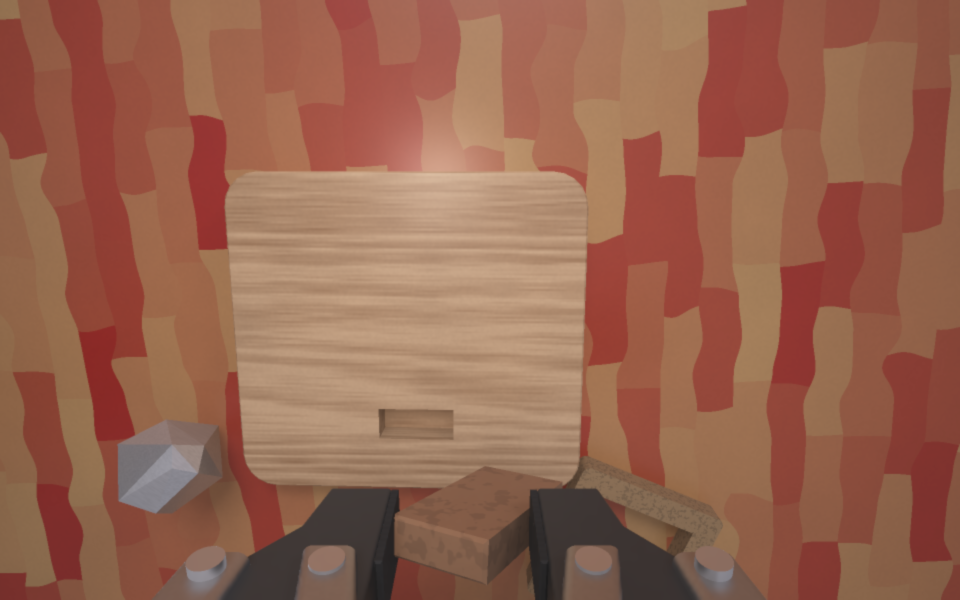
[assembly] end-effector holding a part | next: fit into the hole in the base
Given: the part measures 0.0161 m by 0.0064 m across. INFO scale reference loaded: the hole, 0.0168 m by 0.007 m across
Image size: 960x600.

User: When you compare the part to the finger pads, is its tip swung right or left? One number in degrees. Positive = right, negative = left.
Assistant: 28

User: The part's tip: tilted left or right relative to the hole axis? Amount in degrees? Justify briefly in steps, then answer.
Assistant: Tip at [522, 489]
30 mm back along its center line: [440, 546]
If it were straight, that would be at [530, 596]
The difference has a component of 94.7 px left
At about 6.98 px/mm, that's 94.7 / 6.98 = 13.6 mm
Its back end leans asin(13.6 / 30) = 27° that way, so its tip points right
Answer: Right, 27 deg

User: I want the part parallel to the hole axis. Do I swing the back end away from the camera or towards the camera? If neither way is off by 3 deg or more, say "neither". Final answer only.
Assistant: Away

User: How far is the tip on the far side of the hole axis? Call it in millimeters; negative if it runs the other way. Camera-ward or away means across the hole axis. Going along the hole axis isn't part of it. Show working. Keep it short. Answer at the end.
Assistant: Tip at [522, 489], hole at [416, 424]
Gap along the axis ≈ 19.2 mm
Pushed straight in, it lands at [519, 446]
Its miss has a component of 7.1 px away from the camera
Scale that way ≈ 4.18 px/mm
Offset = 7.1 / 4.18 = 1.7 mm
Answer: 1.7
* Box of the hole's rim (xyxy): [378, 408, 453, 439]
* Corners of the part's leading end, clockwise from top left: [488, 468], [560, 483], [559, 511], [487, 494]
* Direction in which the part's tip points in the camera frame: [0.47, 0.01, 0.88]
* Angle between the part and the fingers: 32 deg
